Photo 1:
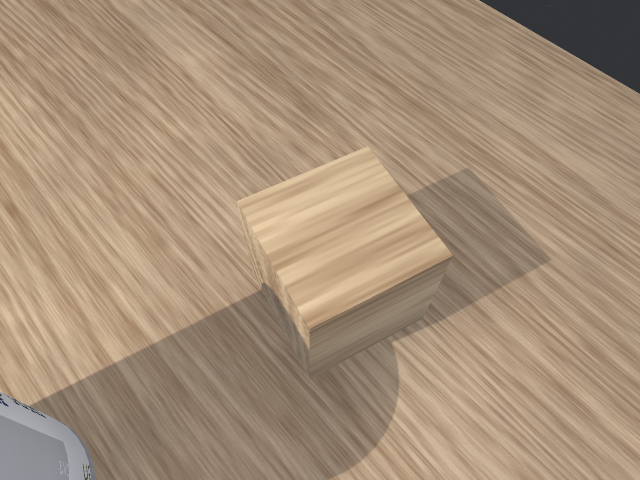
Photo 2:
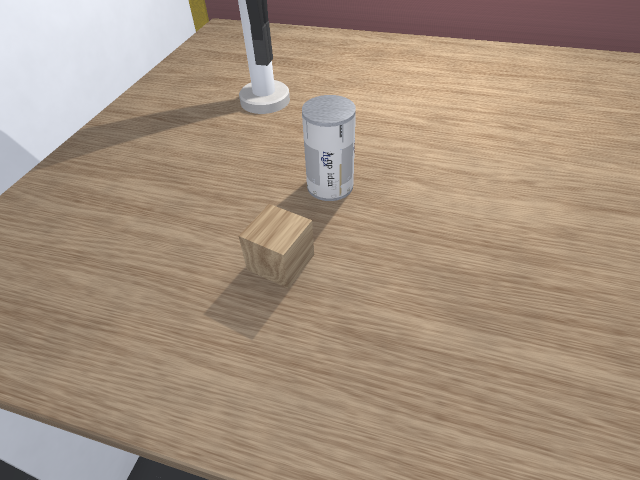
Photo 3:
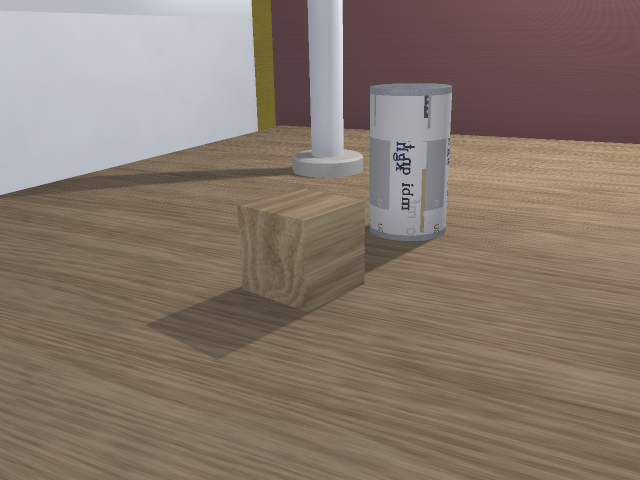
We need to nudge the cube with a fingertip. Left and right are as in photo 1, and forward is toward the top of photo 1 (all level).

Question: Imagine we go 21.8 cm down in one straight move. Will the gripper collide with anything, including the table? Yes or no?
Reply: Yes
